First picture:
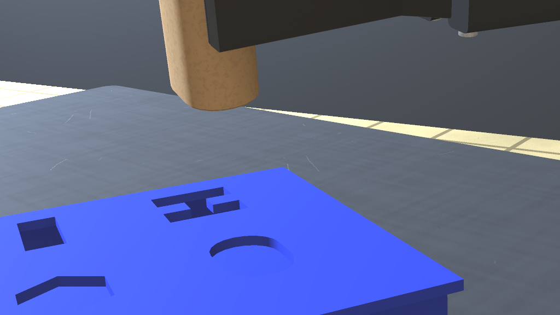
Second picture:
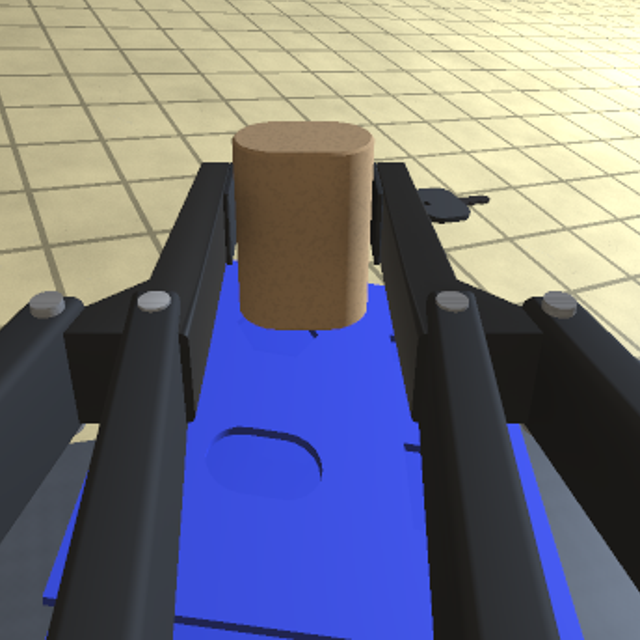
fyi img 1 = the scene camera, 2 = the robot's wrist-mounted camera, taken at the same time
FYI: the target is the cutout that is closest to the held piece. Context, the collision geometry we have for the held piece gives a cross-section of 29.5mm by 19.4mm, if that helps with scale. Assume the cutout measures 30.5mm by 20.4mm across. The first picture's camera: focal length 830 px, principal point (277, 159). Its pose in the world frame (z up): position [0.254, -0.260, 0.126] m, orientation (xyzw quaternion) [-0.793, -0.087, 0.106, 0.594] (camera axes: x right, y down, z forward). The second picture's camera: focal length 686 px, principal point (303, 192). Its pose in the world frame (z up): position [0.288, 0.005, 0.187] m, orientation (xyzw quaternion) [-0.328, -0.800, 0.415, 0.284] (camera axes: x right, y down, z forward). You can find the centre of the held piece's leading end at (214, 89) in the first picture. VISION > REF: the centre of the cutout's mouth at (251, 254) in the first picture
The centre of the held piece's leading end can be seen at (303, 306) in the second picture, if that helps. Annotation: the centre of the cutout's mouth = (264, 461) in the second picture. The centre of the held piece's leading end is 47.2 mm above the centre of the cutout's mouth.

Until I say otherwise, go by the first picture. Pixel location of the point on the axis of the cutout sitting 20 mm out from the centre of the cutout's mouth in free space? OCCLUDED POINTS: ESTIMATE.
(246, 186)
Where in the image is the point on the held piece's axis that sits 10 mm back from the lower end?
(210, 53)
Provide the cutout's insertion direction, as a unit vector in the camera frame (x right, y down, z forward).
[0.06, 0.96, 0.27]
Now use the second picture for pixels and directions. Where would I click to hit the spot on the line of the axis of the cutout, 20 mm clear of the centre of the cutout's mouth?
(277, 407)
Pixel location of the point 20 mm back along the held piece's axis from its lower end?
(303, 230)
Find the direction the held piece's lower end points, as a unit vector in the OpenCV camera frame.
[0.00, 0.91, 0.43]
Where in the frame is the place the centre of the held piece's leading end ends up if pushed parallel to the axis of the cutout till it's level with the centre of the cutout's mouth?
(271, 442)
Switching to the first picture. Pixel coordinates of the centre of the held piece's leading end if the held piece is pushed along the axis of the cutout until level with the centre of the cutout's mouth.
(229, 257)
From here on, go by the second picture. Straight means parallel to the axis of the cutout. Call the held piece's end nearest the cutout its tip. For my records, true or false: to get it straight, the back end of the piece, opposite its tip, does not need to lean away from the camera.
True
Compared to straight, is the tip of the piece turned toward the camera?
Yes
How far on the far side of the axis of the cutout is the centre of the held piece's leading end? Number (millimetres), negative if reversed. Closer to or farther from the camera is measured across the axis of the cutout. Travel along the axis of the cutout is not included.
6.3
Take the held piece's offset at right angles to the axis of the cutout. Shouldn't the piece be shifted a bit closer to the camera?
Yes
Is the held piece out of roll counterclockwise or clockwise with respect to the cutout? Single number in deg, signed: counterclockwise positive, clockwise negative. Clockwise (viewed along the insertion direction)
2
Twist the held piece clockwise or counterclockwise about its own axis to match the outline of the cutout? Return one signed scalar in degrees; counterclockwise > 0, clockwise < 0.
-2
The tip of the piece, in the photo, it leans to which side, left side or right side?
right
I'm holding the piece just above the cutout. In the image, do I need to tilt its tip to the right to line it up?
No
